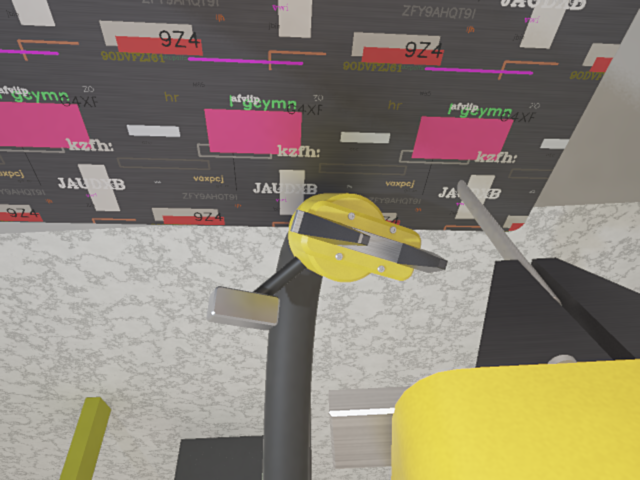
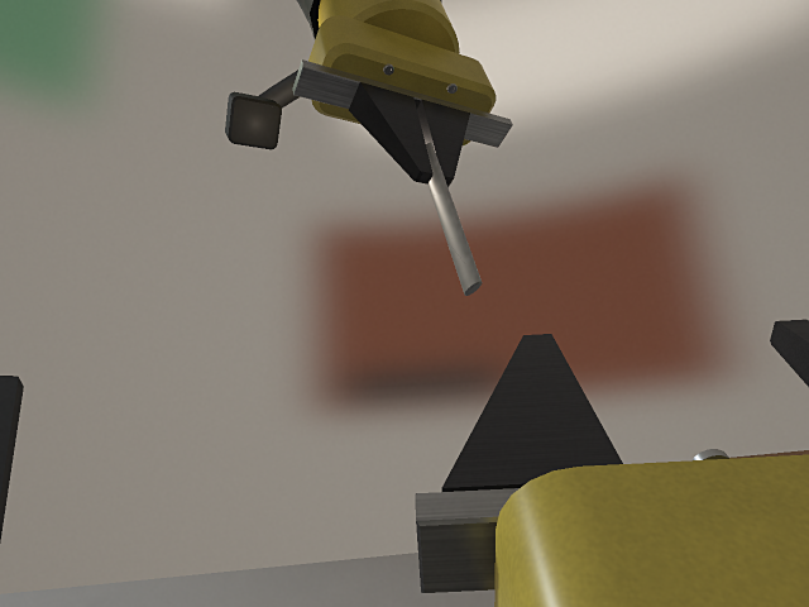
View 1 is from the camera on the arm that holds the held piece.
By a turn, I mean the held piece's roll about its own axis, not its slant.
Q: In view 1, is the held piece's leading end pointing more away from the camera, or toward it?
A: Away

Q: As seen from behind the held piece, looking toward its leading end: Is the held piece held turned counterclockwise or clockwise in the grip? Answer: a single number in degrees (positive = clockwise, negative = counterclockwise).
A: -13

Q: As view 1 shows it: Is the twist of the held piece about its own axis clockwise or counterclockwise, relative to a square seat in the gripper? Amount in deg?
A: Counterclockwise, 13 degrees

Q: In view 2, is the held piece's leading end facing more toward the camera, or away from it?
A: Toward
